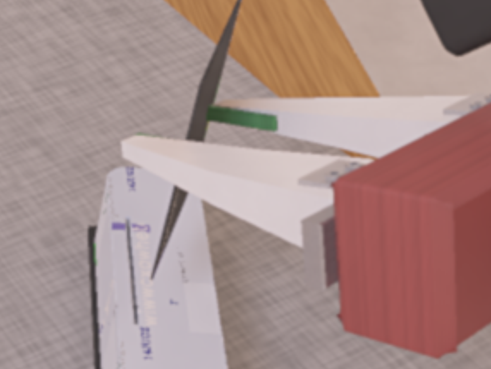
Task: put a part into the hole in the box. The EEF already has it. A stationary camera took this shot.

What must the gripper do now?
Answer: Turn the part 20° counterclockwise, as seen from its tail end. Shift the part 11 mm left. Then guide it straight in.
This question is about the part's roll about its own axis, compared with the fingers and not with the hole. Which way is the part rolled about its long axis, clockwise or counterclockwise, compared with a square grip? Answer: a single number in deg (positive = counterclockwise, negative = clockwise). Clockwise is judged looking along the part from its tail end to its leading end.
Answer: 30
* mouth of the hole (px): [132, 268]
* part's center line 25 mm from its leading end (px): [185, 178]
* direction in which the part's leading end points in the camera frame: [-0.09, 0.72, 0.69]
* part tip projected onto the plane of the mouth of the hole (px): [161, 275]
